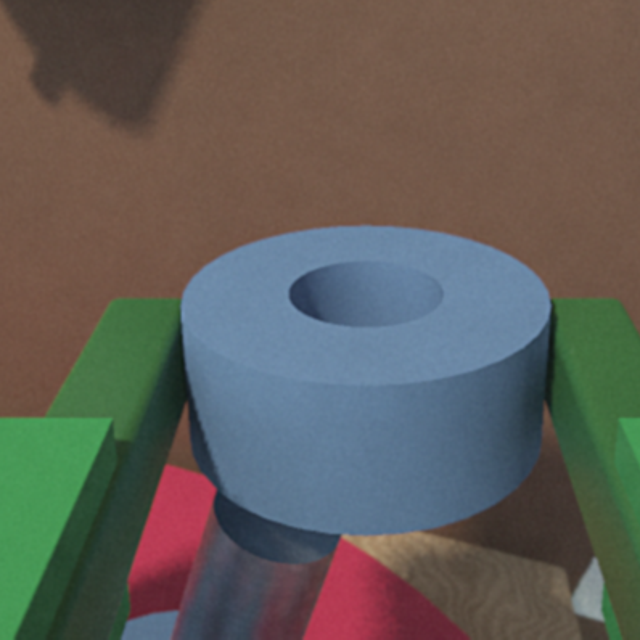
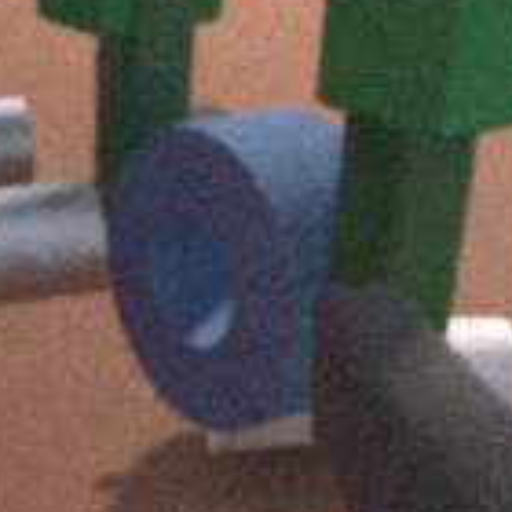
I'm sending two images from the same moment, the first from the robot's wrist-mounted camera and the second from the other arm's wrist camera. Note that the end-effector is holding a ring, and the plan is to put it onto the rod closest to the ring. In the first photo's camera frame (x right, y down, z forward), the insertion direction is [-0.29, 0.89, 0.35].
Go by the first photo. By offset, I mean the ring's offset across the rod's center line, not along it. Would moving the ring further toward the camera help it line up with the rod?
Yes
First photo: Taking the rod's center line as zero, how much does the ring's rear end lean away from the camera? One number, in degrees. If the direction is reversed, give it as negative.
0
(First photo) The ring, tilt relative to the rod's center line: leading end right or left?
right
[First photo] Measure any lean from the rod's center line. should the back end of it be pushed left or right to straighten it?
right
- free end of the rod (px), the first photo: (278, 512)
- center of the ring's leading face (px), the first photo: (365, 422)
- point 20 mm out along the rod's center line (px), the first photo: (315, 403)
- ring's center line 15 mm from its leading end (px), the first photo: (365, 333)
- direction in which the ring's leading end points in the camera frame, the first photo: [0.00, 0.95, 0.31]
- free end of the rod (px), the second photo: (91, 235)
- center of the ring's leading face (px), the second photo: (190, 281)
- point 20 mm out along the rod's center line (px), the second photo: (205, 219)
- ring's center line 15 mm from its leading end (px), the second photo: (262, 265)
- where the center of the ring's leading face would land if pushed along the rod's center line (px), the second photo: (107, 293)
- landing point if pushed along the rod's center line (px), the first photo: (339, 495)
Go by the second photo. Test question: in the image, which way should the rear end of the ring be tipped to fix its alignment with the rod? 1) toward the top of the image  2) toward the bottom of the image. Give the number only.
2
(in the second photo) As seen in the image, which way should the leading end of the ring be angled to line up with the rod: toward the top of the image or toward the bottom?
top
